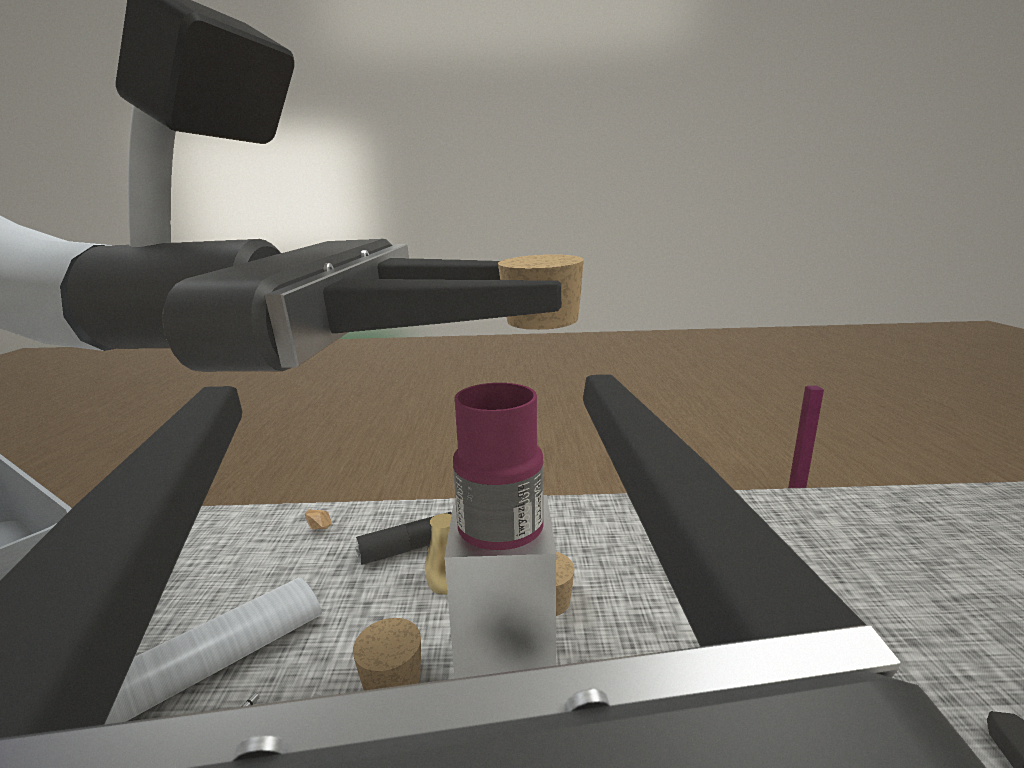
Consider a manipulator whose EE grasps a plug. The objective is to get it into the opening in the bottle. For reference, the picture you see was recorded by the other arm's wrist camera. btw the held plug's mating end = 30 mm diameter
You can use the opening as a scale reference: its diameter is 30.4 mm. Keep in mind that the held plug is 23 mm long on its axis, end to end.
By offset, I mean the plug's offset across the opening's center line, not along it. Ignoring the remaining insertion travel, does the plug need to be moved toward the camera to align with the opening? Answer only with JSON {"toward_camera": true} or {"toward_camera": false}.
{"toward_camera": true}
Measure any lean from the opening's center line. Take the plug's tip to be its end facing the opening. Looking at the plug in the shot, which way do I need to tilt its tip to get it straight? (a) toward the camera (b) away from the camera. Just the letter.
a
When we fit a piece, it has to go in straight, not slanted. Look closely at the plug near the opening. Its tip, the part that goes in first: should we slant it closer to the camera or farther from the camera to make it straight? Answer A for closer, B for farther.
A
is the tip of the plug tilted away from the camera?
yes
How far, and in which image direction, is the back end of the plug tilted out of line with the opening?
2° to the left
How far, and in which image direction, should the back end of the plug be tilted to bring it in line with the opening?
2° to the right
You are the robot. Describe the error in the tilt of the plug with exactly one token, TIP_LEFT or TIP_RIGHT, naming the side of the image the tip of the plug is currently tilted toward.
TIP_RIGHT
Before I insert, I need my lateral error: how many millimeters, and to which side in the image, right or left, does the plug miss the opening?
19.2 mm, right
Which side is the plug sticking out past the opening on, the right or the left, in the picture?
right
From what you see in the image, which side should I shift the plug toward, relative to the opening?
The left
